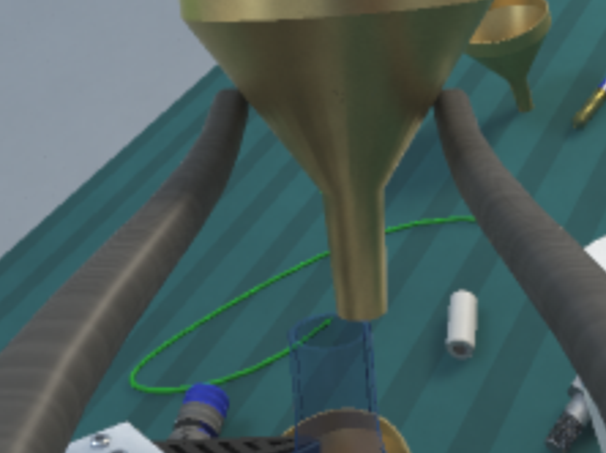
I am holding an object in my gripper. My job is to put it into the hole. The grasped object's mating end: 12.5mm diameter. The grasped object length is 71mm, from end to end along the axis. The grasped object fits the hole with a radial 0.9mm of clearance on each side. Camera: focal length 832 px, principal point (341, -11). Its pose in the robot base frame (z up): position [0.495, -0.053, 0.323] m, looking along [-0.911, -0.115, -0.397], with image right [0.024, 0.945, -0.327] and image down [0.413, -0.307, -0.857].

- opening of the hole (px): (329, 330)
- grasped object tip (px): (361, 310)
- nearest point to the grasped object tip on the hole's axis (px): (327, 301)
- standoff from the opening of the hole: 6.2 mm
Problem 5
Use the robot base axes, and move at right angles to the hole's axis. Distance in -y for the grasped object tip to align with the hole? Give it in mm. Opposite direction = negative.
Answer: 7.2
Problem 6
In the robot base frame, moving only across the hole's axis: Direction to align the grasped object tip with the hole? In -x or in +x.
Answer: -x
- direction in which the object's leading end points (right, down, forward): [0.07, 1.00, 0.04]
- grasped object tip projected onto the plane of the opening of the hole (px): (364, 340)
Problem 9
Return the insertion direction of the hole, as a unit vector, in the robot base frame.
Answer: [0.37, -0.24, -0.90]
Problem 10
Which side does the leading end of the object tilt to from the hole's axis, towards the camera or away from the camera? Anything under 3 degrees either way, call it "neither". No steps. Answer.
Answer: neither
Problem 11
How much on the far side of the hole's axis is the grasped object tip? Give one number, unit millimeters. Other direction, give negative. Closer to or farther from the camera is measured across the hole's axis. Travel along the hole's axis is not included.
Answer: -5.5
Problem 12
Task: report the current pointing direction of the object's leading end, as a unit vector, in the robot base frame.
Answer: [0.37, -0.24, -0.90]
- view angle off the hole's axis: 65 degrees
